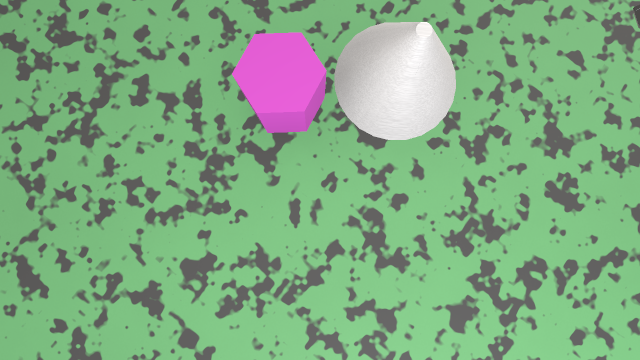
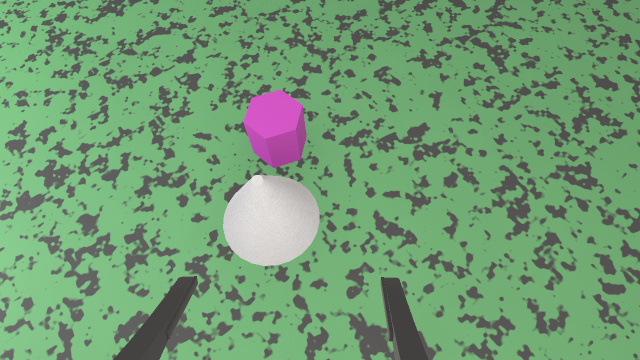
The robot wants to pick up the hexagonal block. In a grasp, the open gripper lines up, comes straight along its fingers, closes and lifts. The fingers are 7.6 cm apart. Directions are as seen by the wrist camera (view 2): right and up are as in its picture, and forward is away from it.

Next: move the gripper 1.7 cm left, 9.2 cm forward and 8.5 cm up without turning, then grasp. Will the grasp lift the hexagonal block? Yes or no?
Yes

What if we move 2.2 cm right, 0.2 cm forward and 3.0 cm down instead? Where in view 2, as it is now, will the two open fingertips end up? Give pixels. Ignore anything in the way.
(251, 348) and (432, 350)

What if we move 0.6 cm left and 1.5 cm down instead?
(182, 315) and (365, 316)
